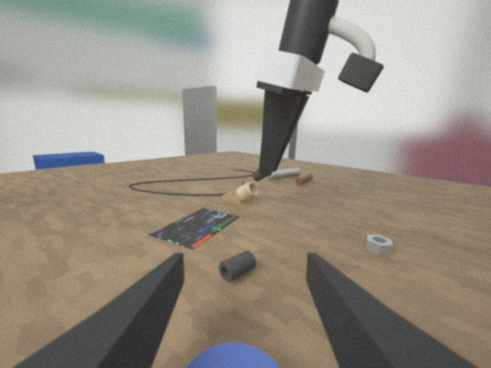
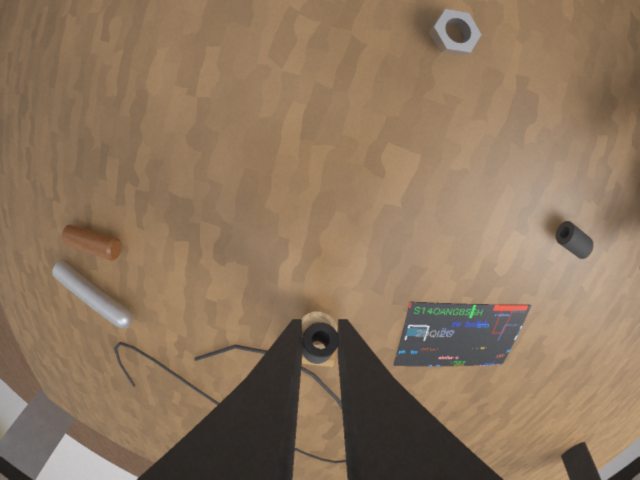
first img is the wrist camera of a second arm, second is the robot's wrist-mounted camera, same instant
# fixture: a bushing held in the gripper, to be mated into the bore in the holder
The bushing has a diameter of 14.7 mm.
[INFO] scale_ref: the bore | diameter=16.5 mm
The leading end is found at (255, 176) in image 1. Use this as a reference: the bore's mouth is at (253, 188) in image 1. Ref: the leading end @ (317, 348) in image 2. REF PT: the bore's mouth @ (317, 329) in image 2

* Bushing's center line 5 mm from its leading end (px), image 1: (258, 175)
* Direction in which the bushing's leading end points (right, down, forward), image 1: [-0.70, 0.41, 0.59]
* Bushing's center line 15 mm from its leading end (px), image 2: (319, 343)
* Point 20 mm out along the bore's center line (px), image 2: (316, 317)
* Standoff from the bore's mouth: 0.0119 m
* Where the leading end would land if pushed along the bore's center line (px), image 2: (317, 354)
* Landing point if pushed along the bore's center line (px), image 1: (248, 180)

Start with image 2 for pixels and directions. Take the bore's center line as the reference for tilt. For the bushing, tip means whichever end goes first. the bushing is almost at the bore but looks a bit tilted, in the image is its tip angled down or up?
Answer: its tip is angled up.

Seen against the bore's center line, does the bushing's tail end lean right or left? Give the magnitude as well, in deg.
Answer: Right, 4 degrees

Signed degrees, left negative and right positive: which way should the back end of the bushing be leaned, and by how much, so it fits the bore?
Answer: -4°

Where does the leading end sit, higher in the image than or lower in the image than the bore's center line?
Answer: Lower
